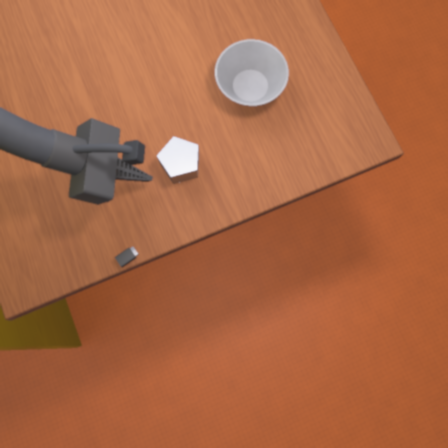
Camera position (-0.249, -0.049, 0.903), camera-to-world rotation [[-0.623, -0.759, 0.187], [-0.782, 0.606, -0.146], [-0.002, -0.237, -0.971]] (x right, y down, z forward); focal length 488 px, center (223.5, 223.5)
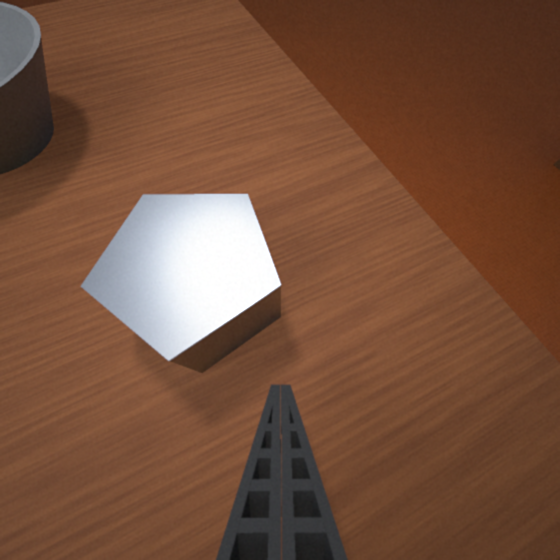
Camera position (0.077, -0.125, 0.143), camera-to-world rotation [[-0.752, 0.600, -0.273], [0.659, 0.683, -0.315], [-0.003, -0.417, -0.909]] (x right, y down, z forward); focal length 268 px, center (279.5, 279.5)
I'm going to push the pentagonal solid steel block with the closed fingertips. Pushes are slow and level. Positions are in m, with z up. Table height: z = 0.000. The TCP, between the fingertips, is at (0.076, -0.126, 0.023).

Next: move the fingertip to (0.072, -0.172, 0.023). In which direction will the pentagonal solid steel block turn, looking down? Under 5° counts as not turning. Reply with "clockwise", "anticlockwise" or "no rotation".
no rotation
